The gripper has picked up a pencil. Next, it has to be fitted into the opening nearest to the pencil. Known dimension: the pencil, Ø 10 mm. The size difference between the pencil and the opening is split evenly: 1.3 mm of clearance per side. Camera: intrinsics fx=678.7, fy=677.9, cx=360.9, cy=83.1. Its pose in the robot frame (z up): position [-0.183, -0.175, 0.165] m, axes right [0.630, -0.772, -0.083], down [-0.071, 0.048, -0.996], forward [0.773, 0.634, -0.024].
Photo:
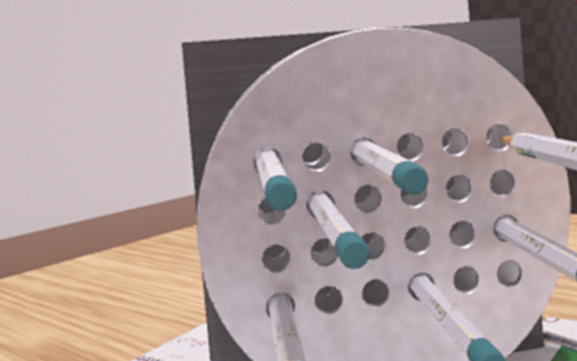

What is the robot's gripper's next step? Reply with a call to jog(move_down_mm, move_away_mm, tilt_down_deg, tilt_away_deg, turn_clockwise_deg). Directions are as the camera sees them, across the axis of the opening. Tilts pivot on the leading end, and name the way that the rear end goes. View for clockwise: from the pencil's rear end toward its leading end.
jog(-0.5, -0.7, 0, 0, 0)
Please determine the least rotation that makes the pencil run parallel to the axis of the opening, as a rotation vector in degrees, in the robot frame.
[0, 0, 0]
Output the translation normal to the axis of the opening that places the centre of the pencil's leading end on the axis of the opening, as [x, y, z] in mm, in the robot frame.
[-0.4, 0.3, 0.7]
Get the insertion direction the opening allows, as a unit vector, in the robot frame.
[0.64, 0.76, 0.00]
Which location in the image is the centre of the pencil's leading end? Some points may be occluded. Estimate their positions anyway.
x=501, y=138
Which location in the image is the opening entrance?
x=499, y=137
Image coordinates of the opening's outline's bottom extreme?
x=496, y=150
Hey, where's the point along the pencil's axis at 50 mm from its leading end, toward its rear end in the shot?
x=549, y=149
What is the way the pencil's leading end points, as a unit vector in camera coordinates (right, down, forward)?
[-0.18, -0.01, 0.98]
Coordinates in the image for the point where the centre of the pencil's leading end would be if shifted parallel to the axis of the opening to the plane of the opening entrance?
x=500, y=138
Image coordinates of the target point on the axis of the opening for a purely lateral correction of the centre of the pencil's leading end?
x=500, y=137
